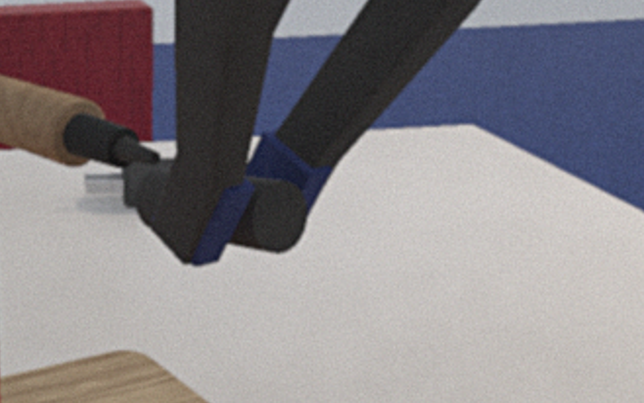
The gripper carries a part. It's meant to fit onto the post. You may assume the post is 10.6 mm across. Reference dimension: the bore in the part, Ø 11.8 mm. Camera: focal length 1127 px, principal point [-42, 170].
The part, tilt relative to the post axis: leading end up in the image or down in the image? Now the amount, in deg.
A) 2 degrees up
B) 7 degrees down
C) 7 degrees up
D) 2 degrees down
B
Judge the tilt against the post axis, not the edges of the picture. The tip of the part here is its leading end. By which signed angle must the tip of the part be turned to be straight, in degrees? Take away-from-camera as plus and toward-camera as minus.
-7°
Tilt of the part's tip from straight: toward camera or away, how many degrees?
Away, 7°
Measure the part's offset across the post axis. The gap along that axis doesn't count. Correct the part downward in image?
No
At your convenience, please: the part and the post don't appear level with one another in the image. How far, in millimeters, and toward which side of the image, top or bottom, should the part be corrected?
Toward the top, 8.0 mm
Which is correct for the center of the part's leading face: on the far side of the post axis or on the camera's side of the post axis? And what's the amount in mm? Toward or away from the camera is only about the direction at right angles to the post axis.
4.2 mm to the far side
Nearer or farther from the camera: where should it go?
nearer
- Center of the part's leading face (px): [160, 198]
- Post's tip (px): [155, 158]
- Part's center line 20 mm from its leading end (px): [222, 208]
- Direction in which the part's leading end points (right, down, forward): [-0.48, -0.08, 0.87]
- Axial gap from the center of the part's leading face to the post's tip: 1.3 mm
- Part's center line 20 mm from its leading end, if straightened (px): [226, 222]
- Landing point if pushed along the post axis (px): [156, 197]
